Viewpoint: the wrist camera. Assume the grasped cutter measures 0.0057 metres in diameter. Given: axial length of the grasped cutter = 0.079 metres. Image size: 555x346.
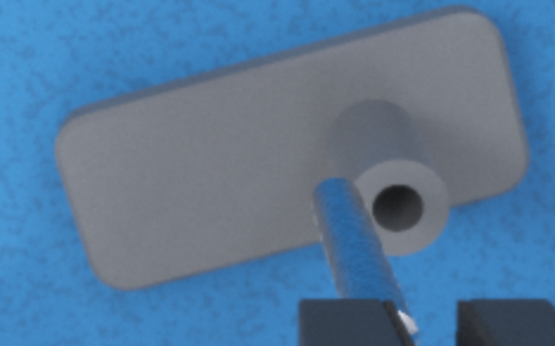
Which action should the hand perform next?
Swing the grasped cutter's rear end 2 degrees away from the viewer, pivoting on its leading end. Move the grasped cutter 6.4 mm to the right and 7.6 mm away from the viewer. Then push it straight in.
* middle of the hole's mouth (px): (397, 208)
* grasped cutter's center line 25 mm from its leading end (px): (369, 292)
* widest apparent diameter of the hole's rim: 52 px
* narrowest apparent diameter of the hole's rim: 47 px
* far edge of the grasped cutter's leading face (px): (341, 218)
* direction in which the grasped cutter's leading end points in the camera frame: [0.00, -0.22, 0.98]
